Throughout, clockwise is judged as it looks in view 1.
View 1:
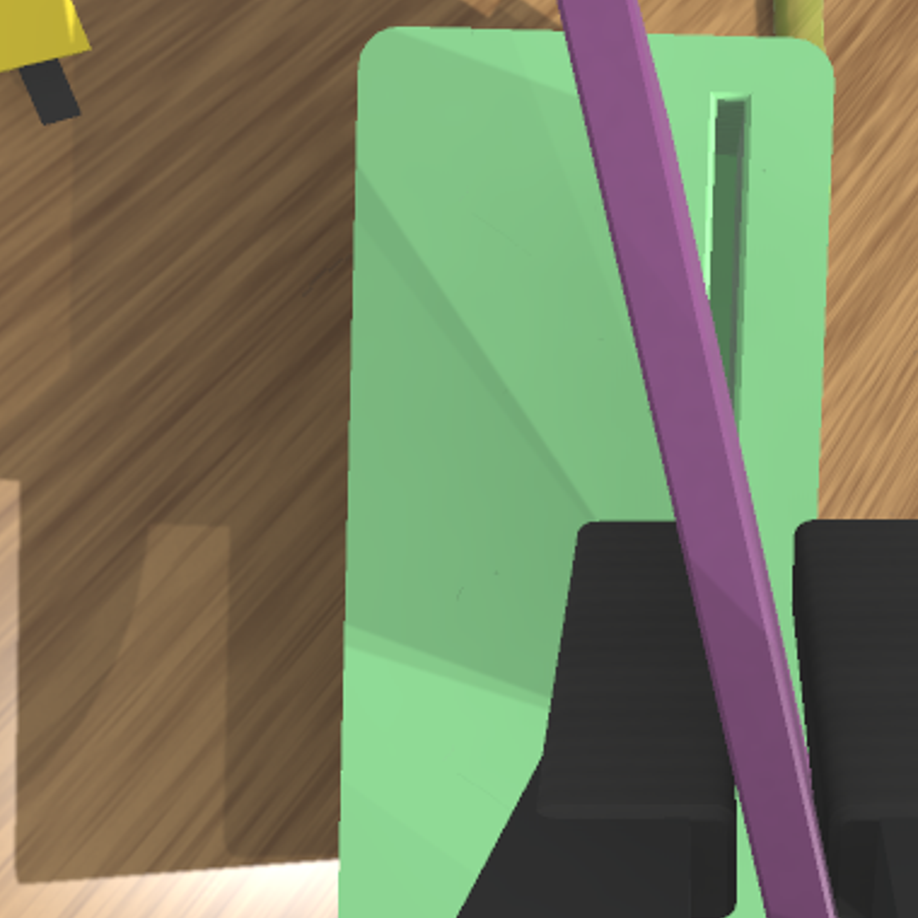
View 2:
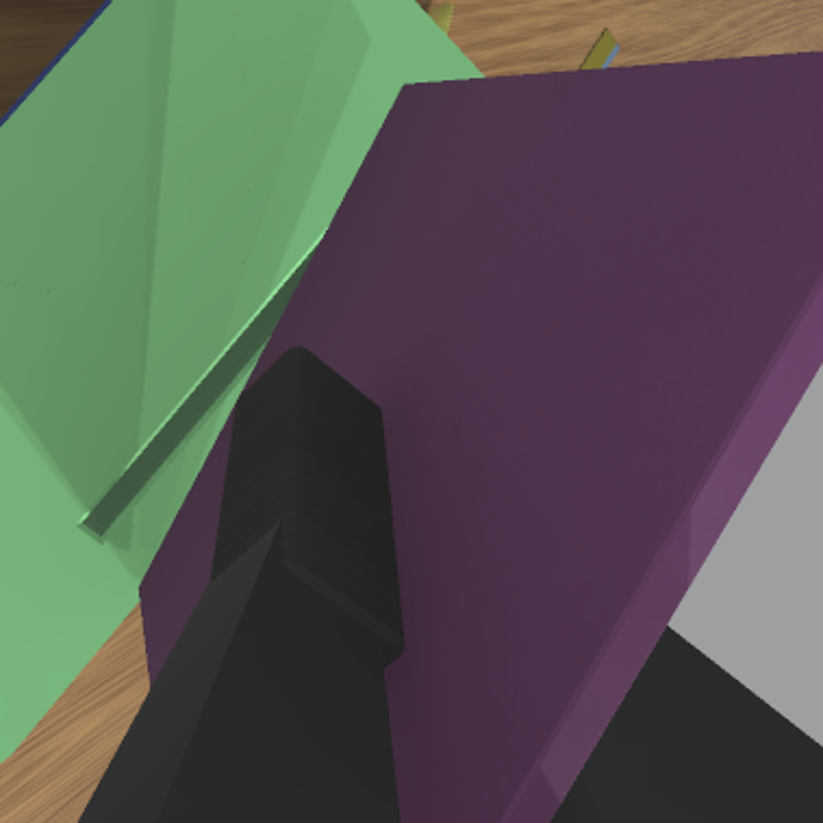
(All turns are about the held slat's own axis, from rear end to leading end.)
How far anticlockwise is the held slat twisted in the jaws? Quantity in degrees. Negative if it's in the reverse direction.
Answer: 12
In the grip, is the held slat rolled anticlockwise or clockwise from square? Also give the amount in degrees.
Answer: 12° anticlockwise
